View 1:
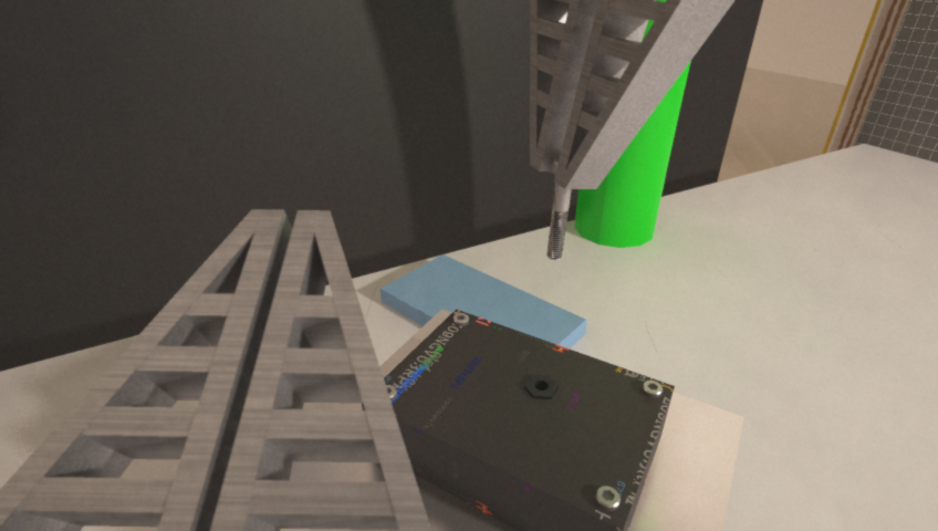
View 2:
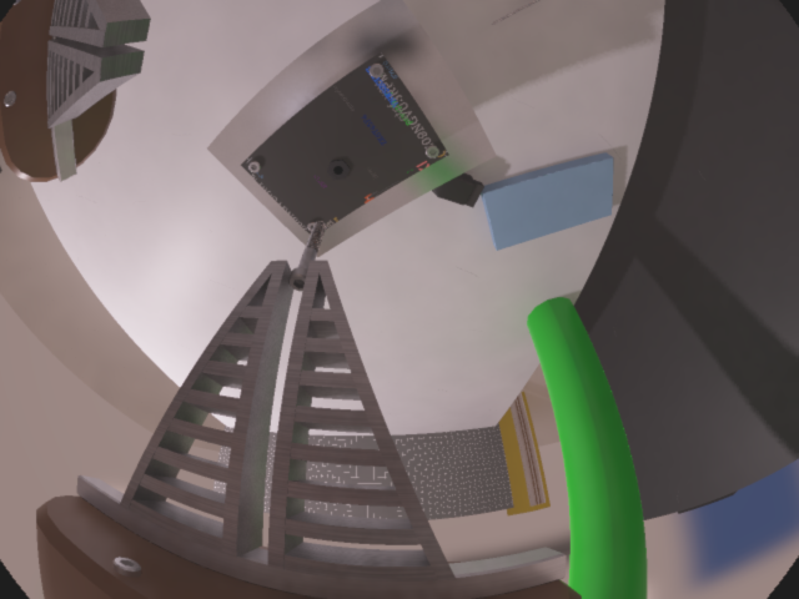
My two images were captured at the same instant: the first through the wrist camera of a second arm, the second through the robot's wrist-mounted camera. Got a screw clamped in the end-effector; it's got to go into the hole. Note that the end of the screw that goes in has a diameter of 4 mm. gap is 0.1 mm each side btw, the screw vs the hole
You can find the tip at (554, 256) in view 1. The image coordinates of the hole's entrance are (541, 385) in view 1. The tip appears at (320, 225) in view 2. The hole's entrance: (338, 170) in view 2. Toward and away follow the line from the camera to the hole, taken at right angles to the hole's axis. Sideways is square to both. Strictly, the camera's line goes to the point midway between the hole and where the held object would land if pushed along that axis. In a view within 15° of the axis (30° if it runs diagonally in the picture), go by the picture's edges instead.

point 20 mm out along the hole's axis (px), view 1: (545, 333)
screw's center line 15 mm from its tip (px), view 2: (309, 255)
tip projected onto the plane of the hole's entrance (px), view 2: (338, 171)
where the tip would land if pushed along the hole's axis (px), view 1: (543, 384)
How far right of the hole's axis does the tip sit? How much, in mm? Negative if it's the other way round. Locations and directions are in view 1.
0
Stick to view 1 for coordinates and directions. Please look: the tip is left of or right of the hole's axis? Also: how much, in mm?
0 mm
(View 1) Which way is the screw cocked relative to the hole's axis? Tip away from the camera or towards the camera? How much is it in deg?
2 degrees away
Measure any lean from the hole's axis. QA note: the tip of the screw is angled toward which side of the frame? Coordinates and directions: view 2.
Right
